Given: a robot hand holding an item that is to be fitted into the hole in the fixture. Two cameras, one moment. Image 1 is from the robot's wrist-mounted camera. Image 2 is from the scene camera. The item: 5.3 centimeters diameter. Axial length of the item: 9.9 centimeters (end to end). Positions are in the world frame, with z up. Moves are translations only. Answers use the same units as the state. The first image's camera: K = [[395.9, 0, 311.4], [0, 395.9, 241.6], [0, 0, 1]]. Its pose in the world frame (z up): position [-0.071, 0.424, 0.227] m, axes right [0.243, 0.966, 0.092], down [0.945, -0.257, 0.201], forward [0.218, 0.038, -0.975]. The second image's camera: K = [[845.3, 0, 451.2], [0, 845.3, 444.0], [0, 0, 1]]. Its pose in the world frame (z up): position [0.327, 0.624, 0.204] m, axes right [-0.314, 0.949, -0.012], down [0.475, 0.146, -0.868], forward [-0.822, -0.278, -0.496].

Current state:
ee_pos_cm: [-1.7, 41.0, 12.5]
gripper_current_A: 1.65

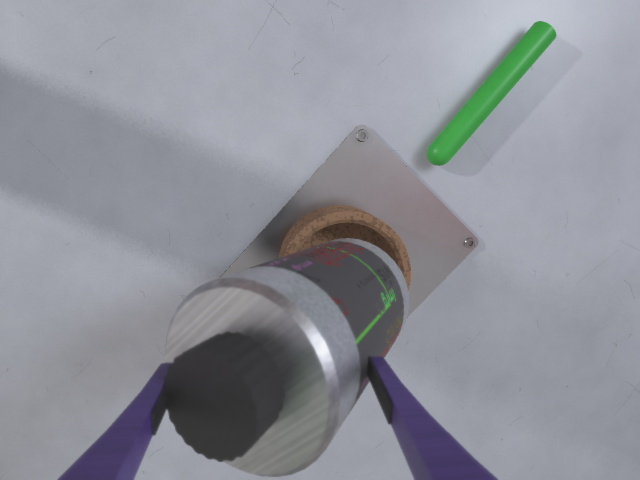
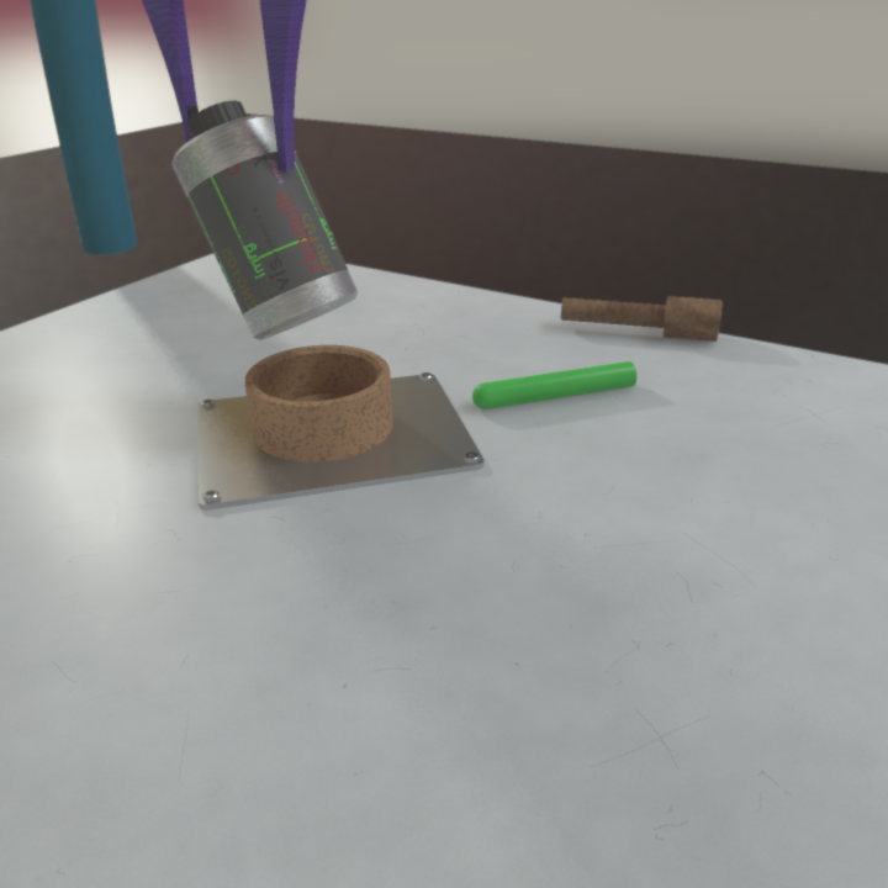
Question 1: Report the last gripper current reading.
1.65 A
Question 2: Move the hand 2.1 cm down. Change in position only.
[0.0, 0.0, -2.1]
